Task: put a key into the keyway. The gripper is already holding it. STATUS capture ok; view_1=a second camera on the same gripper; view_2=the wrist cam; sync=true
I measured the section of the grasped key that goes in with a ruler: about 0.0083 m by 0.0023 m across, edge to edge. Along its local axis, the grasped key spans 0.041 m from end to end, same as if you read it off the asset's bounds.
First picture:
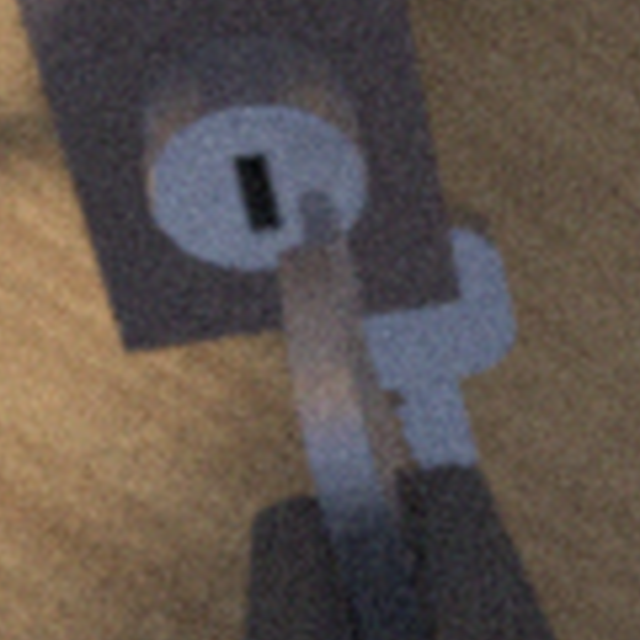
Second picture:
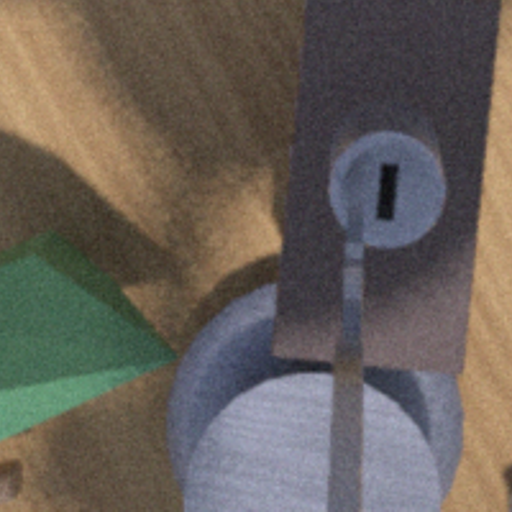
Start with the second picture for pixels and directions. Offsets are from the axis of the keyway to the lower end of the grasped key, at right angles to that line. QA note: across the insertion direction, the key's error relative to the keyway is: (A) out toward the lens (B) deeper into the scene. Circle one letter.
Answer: A
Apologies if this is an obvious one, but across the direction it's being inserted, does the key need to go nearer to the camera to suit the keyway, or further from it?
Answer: further
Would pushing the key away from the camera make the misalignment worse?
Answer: No
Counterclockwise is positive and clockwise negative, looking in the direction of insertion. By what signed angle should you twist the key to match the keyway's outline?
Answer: -6°
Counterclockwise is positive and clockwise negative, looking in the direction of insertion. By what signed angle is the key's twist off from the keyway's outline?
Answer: +6°
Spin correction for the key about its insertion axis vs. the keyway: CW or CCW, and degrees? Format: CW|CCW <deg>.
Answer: CW 6
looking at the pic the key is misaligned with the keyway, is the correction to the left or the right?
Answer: to the right
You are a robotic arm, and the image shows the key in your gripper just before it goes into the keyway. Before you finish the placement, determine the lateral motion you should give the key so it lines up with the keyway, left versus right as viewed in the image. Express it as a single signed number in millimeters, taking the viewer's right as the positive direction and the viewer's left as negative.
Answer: +4.9 mm
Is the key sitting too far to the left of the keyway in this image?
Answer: Yes
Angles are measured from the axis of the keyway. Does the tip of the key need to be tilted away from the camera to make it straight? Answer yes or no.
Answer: yes
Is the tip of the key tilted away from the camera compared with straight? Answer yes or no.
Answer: no
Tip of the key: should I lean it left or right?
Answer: Left.
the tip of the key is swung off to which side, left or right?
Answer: right
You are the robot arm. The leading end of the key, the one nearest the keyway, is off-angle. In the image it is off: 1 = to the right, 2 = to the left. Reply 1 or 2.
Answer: 1
